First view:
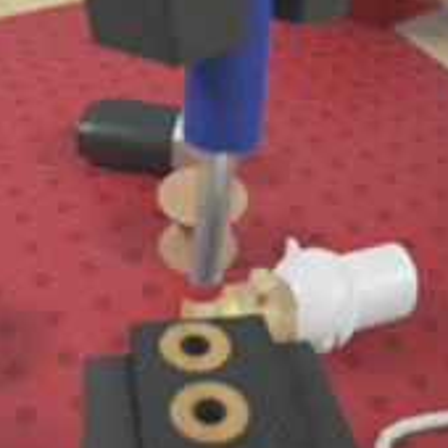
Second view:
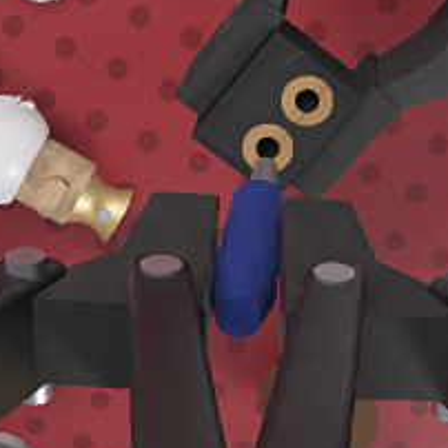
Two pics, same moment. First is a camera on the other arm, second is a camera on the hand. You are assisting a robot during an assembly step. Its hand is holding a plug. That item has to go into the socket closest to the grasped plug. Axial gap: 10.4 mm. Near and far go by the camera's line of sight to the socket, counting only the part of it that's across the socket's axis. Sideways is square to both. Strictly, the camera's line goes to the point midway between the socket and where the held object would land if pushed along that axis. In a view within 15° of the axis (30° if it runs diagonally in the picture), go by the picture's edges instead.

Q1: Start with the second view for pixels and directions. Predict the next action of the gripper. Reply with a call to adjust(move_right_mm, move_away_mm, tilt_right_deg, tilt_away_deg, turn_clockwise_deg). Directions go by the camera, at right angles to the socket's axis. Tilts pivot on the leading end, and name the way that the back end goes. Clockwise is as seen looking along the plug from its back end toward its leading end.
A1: adjust(0.1, 0.0, 2, 1, 0)
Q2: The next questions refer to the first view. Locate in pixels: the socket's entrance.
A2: [195, 345]
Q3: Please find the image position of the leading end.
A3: [203, 280]
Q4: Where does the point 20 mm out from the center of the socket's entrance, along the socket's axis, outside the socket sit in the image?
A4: [210, 209]
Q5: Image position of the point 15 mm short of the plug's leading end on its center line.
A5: [218, 164]
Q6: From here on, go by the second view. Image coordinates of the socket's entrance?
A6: [267, 148]
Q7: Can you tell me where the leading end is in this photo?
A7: [265, 167]
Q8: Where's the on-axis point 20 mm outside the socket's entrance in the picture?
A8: [264, 187]
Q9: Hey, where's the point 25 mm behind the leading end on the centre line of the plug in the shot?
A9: [255, 222]
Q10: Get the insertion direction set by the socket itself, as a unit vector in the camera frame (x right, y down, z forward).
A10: [-0.01, -0.31, 0.95]
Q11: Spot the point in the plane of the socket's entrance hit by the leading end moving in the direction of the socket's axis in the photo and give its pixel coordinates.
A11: [267, 148]
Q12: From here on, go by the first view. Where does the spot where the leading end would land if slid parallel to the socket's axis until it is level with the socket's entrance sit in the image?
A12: [195, 345]
